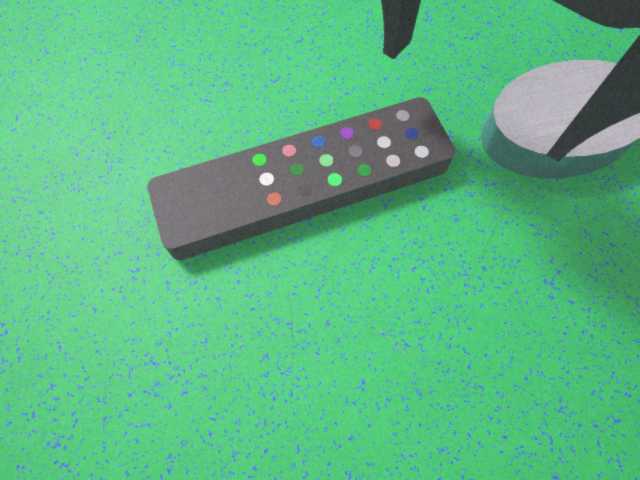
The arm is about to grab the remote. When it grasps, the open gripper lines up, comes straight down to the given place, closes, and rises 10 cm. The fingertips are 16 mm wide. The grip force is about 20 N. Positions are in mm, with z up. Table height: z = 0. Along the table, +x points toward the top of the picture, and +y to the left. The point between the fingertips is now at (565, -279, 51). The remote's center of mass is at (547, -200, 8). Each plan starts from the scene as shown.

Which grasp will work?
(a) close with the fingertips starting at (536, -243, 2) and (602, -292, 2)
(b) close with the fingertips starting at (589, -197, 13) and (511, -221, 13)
(b)
